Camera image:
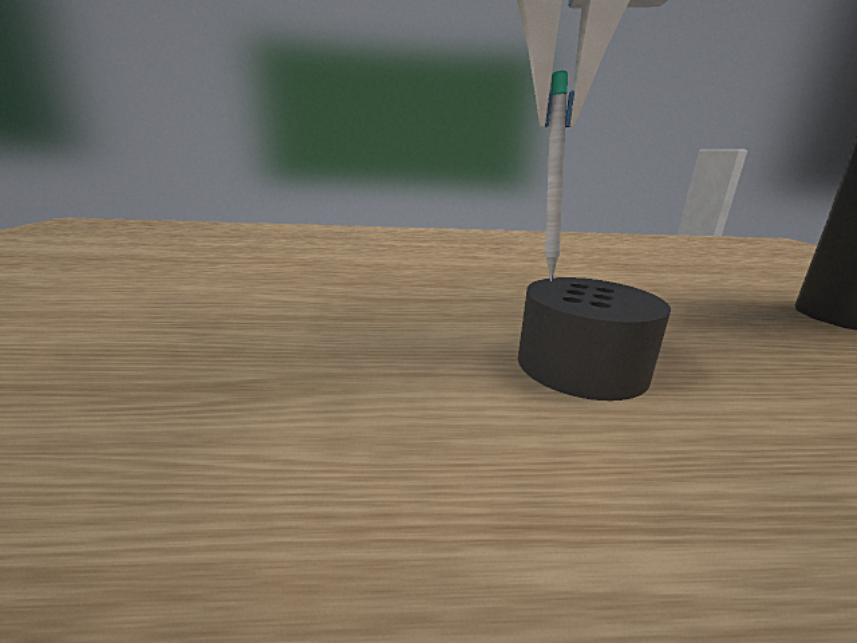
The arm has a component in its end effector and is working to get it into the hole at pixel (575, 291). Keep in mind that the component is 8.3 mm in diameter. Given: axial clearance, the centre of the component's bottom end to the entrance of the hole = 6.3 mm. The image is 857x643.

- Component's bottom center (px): (551, 281)
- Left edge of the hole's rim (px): (566, 290)
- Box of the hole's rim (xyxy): [566, 289, 585, 294]
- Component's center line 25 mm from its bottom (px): (552, 239)
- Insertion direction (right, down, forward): [-0.04, 0.92, 0.38]
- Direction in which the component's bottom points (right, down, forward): [0.04, 0.96, 0.29]
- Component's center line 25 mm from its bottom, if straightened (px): (557, 240)
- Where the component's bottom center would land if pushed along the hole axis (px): (549, 291)

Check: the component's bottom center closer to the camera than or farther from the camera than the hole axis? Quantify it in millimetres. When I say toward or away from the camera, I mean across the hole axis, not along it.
Hard to tell from this view: somewhere between 9.0 mm closer and 4.0 mm farther. A closer look or another angle would help.

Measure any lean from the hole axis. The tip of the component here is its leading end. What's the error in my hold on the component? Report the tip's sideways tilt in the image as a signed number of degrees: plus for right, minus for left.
6.3°

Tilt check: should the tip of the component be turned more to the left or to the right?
left

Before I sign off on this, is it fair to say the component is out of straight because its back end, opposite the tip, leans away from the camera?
Yes

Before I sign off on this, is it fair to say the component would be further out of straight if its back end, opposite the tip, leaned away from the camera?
Yes
